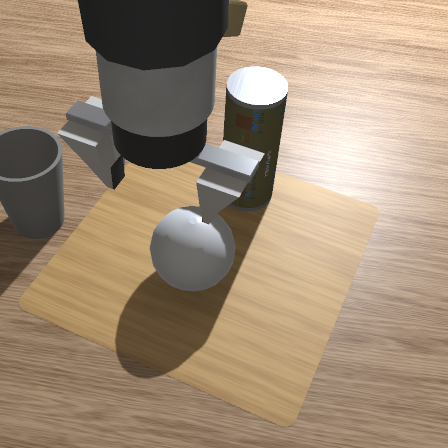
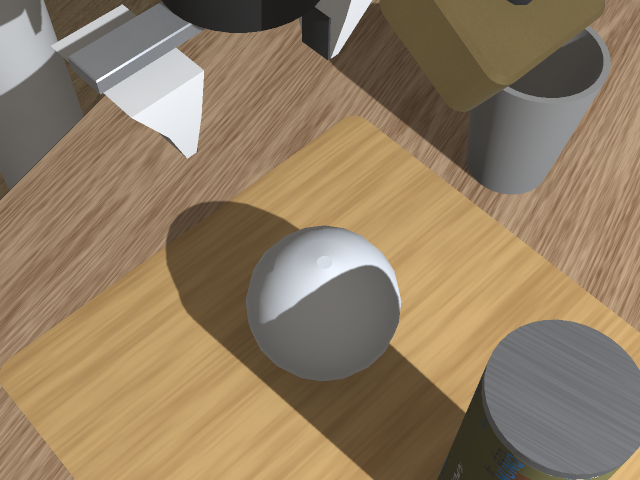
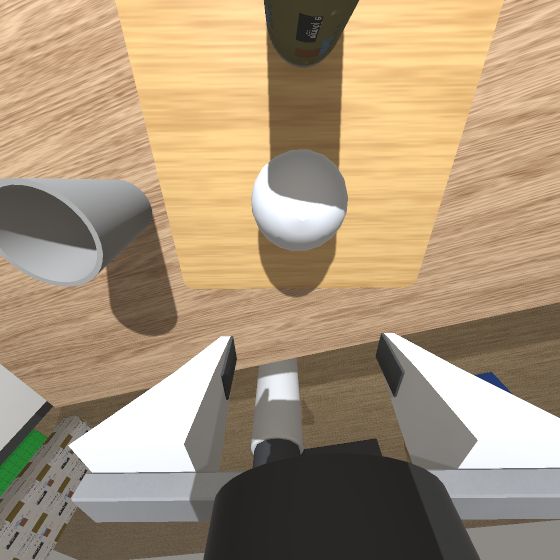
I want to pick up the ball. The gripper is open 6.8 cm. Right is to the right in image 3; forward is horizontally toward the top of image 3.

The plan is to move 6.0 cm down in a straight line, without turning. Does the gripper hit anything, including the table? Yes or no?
No
